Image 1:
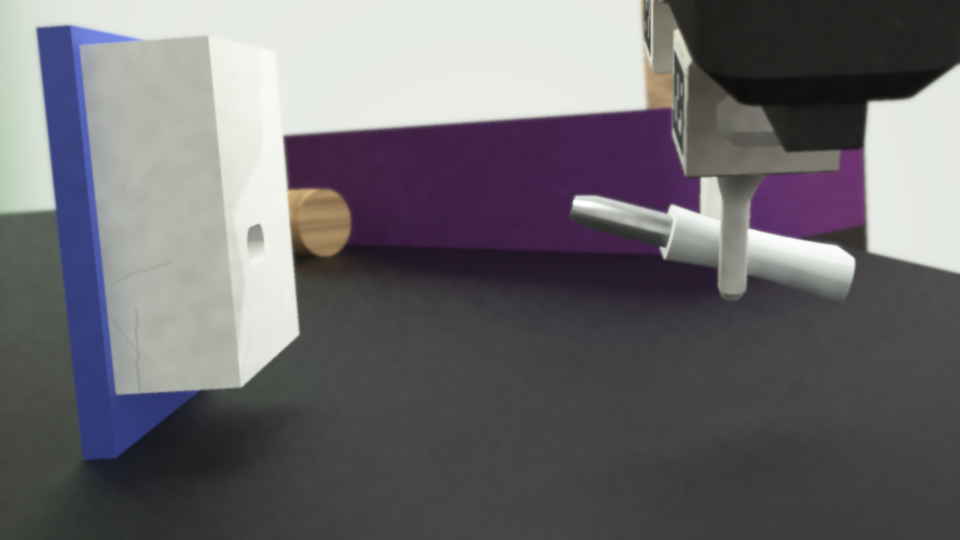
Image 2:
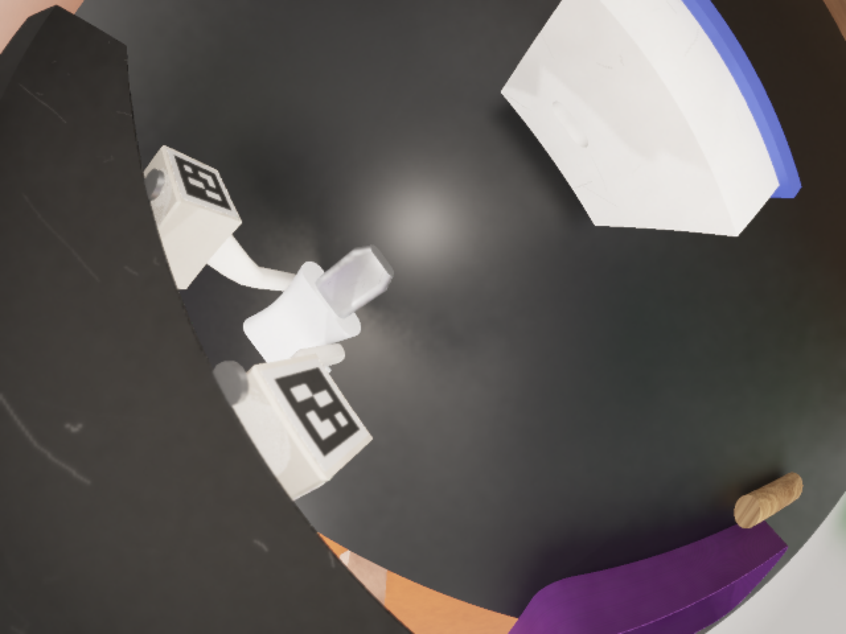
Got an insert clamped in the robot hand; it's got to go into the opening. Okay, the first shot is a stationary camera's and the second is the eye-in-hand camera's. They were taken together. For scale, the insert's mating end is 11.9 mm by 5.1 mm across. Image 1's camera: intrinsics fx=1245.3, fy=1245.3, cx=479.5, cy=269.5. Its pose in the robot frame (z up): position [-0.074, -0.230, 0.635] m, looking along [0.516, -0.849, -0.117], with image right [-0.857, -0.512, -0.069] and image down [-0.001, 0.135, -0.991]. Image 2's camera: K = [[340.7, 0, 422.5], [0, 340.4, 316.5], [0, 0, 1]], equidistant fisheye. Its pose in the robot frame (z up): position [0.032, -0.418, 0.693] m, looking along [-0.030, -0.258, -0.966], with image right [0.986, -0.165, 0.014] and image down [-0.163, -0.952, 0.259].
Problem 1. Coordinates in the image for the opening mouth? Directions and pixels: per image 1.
(256, 244)

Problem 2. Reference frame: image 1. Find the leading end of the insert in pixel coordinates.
(572, 207)

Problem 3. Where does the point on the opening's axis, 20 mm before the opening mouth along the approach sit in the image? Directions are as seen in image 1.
(368, 236)

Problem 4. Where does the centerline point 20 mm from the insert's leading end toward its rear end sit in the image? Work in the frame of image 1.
(685, 235)

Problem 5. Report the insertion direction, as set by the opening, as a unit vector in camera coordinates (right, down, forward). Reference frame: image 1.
[-1.00, 0.06, 0.05]

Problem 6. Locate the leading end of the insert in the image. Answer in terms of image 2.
(382, 260)

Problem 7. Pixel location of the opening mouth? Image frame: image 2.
(570, 124)

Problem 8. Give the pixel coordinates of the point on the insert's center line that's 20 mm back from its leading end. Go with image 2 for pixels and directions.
(324, 304)

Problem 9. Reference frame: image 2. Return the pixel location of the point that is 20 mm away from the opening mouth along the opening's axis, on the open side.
(509, 165)

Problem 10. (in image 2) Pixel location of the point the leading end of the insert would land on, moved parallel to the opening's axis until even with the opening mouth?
(575, 121)

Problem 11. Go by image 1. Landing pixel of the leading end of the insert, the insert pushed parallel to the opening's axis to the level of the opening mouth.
(254, 227)

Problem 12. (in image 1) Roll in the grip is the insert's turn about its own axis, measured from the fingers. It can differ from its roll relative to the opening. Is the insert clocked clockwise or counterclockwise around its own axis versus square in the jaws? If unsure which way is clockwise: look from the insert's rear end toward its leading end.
clockwise

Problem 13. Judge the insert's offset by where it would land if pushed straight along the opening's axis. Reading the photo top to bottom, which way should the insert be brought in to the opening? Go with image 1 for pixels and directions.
Toward the bottom

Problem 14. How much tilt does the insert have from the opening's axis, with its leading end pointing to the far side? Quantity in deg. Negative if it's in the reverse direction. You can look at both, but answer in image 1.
0.9

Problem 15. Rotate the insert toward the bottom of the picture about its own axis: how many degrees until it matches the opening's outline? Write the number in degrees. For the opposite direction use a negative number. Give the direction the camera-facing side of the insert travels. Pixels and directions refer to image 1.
-2.0

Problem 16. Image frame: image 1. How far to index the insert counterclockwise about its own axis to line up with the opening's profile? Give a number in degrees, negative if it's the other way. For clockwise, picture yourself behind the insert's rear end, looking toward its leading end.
-2.0
